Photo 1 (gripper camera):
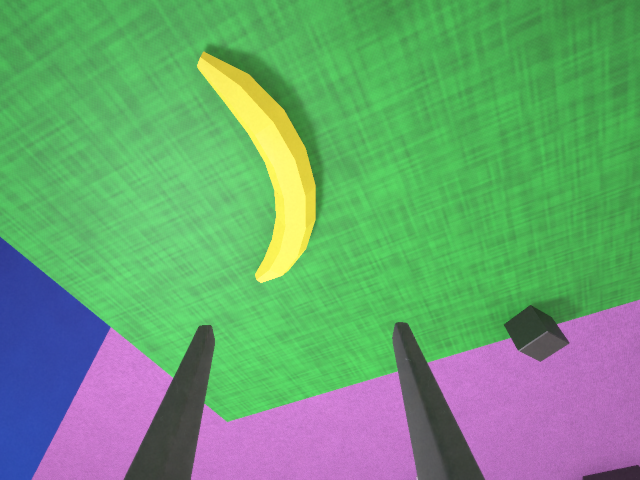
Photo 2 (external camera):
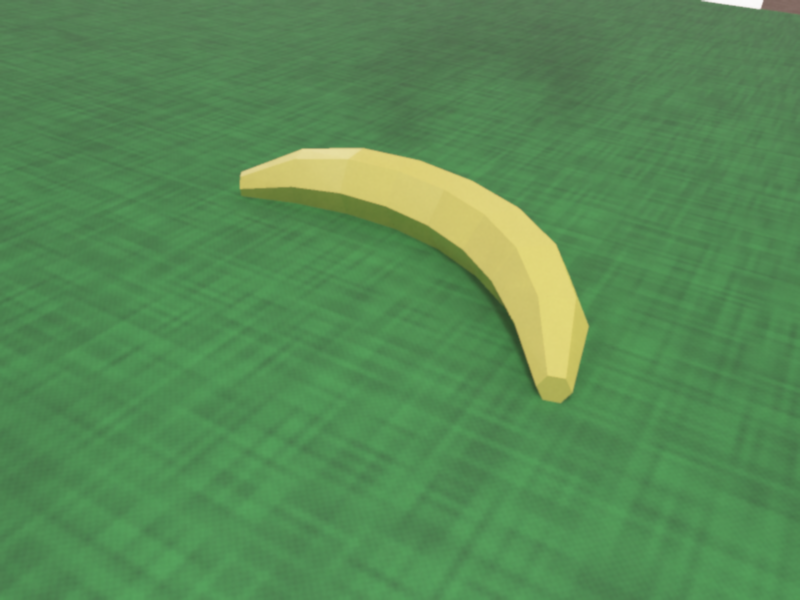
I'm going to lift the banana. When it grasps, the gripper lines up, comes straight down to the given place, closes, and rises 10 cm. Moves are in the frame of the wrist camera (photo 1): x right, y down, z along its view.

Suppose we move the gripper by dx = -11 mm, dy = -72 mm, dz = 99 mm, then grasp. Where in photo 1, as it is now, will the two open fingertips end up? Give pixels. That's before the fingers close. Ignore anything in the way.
[239, 182] and [346, 183]

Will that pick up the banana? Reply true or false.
true

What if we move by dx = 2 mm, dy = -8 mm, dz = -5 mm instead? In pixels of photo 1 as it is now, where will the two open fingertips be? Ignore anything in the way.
[215, 314] and [402, 311]

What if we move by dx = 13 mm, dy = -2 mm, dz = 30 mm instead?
[260, 313] and [409, 311]

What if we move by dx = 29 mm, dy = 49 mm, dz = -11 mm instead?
[288, 479] and [480, 473]

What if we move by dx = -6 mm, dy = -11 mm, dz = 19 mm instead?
[213, 297] and [372, 295]

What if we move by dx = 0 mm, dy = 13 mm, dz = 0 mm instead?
[213, 367] and [393, 364]

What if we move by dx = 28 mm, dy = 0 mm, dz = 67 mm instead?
[296, 304] and [419, 302]

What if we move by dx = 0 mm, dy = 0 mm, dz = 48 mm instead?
[240, 310] and [375, 308]

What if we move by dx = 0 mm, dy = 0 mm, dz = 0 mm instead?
[213, 333] and [393, 330]
